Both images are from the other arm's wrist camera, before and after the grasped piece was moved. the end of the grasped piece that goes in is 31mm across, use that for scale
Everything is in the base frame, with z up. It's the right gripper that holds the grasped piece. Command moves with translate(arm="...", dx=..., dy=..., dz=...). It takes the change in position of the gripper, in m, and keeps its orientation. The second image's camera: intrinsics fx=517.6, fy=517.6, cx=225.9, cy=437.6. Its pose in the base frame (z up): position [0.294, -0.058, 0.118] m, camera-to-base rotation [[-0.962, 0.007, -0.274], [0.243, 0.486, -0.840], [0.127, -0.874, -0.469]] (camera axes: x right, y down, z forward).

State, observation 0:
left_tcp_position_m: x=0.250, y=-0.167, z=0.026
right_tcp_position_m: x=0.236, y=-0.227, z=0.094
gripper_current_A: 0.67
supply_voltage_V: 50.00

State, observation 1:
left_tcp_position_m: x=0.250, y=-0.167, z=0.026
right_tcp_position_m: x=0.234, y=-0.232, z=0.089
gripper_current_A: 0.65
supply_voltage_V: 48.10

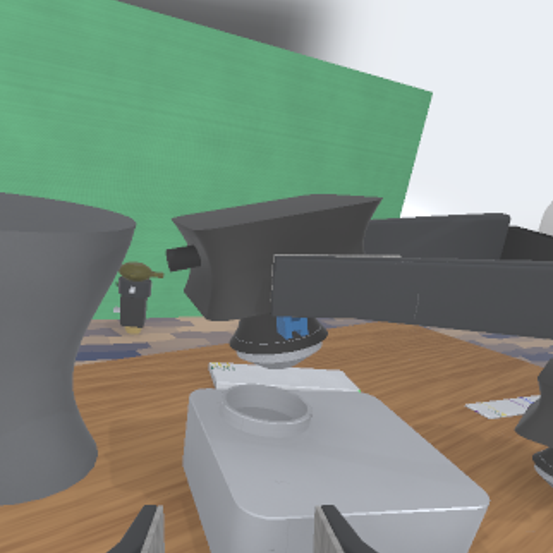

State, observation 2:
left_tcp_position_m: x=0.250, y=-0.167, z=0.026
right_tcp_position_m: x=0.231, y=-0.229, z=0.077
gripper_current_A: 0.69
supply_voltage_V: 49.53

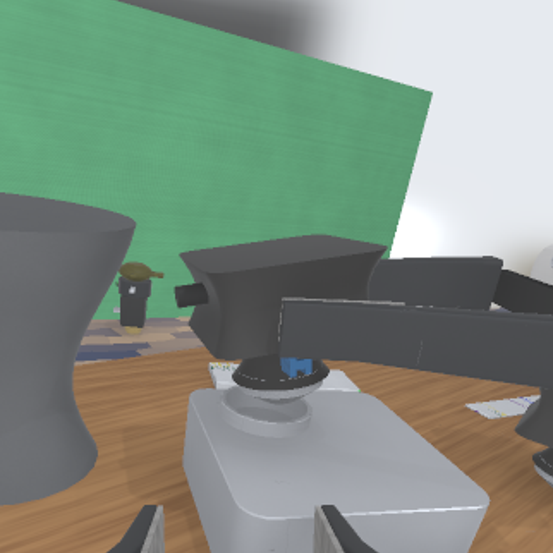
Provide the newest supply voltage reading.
49.53 V
